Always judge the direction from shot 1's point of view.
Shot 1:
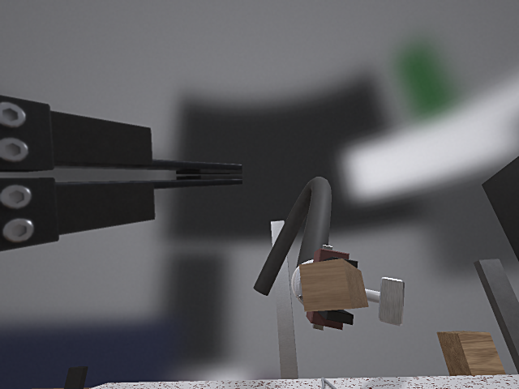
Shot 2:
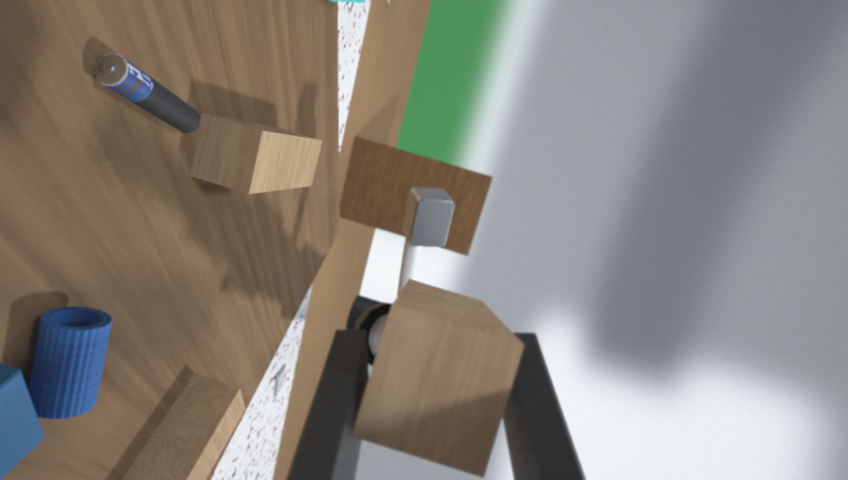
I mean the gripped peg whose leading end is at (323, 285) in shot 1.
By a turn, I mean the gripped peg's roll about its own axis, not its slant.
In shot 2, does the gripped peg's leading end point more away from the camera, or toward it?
Away
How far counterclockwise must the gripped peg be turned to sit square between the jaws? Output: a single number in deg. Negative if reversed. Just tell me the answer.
-16.1
